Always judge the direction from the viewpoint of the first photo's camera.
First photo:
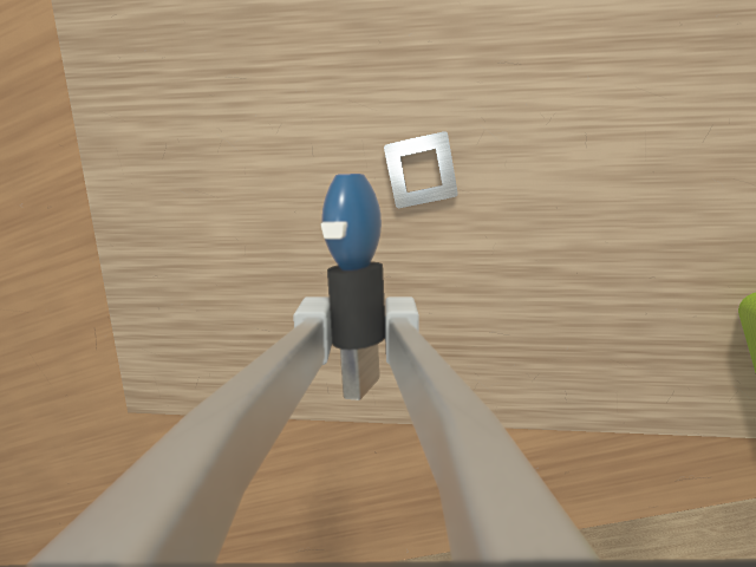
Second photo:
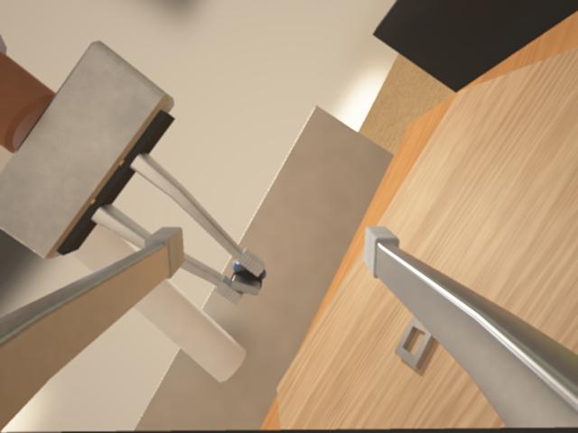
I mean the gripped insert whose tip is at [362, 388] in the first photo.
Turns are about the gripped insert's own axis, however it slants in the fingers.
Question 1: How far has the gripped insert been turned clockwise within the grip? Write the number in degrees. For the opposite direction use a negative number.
+20
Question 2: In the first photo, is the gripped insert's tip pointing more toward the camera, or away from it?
away
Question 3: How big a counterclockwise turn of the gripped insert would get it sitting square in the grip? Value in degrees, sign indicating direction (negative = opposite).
+20
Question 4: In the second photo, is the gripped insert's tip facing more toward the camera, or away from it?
toward
